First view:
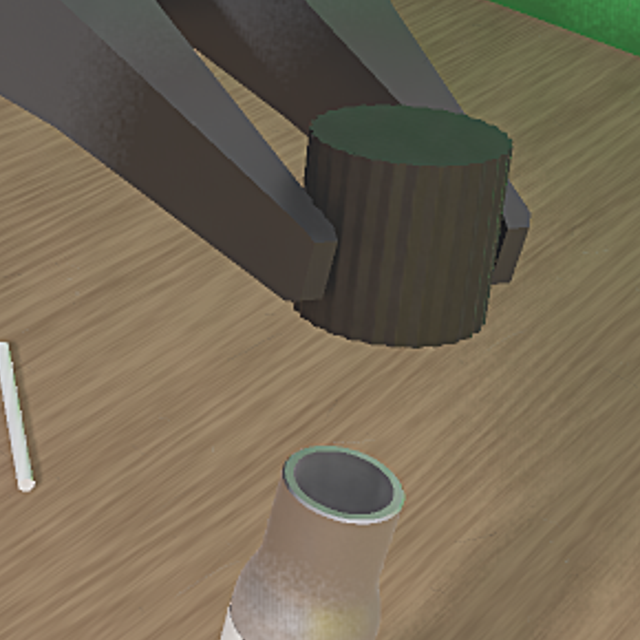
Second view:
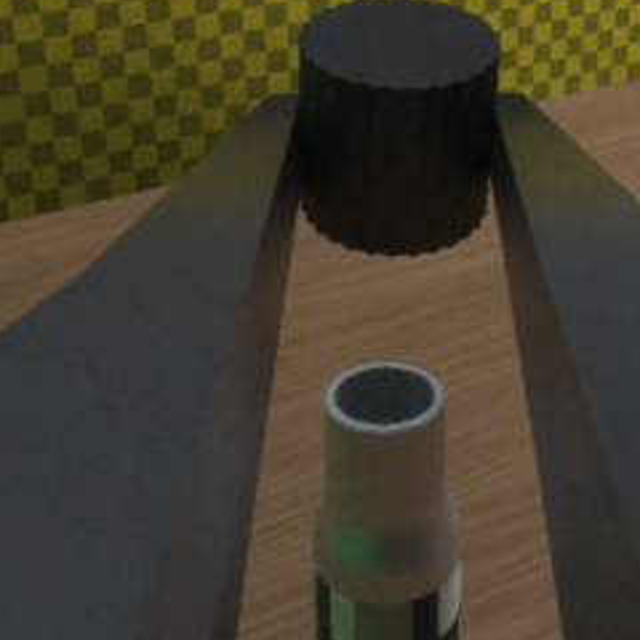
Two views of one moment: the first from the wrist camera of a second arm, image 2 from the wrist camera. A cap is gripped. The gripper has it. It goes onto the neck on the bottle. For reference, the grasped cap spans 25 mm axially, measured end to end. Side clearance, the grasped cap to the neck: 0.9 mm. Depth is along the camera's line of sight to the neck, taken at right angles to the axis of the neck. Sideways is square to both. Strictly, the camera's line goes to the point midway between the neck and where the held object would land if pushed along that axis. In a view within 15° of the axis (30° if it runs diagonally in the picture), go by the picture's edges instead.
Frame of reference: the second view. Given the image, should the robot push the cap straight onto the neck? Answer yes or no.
No. Tilt the cap's top 2° left and 10° away from the camera, pivoting on its bottom. Shift the cap 1.6 mm left. Then guide it straight on.

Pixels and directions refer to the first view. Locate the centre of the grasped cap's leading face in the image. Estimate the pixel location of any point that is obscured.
(387, 308)

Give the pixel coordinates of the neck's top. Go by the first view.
(343, 481)

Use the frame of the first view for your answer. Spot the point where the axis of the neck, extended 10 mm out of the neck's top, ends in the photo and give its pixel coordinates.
(359, 427)

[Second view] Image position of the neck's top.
(384, 394)

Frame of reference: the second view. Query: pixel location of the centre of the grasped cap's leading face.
(393, 199)

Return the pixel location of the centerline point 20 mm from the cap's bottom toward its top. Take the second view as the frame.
(398, 71)

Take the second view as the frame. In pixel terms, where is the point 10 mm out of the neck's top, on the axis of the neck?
(383, 334)

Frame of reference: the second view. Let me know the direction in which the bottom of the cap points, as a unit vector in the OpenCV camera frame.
[-0.04, 0.87, 0.50]

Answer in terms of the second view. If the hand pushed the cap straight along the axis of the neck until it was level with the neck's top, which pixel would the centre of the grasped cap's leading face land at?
(395, 393)

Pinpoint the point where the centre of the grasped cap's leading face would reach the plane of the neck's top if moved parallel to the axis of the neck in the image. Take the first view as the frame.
(335, 484)

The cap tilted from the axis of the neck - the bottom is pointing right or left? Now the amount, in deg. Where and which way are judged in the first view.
right, 8°

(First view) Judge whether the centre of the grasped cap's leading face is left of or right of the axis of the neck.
left

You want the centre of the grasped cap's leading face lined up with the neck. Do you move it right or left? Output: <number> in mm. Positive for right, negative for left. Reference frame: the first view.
+1.0

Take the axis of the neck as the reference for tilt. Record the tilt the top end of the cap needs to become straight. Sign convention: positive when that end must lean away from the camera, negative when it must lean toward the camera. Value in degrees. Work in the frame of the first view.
-7°

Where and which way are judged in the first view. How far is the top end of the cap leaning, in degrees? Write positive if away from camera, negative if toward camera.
+7°
